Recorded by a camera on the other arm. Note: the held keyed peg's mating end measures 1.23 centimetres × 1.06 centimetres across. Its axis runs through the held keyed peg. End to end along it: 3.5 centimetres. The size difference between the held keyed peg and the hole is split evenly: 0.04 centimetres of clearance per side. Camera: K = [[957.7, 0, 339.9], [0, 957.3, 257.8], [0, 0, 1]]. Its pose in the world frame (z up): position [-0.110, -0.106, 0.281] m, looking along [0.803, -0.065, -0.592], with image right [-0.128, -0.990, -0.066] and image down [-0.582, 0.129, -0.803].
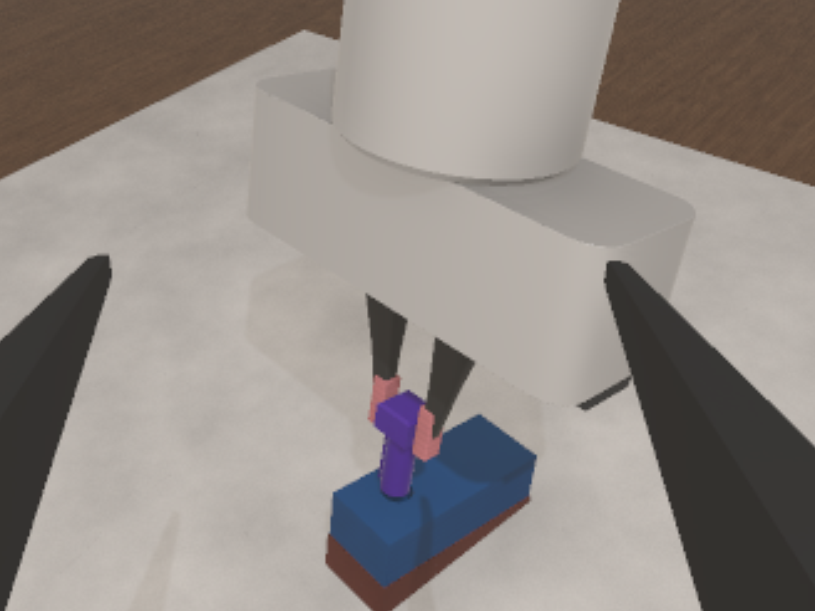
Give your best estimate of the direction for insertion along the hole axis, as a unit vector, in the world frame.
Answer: [-0.08, 0.14, -0.99]

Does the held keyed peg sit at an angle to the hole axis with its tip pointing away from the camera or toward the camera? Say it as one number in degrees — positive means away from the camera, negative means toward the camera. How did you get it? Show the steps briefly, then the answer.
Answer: If it were straight, the held keyed peg would be seen about 46° from end-on
It's seen about 50° from end-on
Its rear end leans 50 - 46 = 4° away from the camera, so its tip points toward the camera
So: -4

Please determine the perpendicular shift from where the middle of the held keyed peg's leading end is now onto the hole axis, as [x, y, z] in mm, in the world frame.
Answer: [0.7, -1.2, -0.2]

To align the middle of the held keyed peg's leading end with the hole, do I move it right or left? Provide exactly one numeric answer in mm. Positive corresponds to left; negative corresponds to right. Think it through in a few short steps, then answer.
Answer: Tip at (394, 486), hole at (397, 490)
Gap along the axis ≈ 2.7 mm
Pushed straight in, it lands at (393, 492)
Its miss has a component of 2.8 px left
Scale that way ≈ 2.86 px/mm
Offset = 2.8 / 2.86 = 1.0 mm
So: -1.0

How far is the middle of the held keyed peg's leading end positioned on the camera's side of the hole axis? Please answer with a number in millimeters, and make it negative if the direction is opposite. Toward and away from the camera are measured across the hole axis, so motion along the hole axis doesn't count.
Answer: 1.0

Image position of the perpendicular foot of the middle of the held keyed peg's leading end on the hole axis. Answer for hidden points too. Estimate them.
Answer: (397, 484)
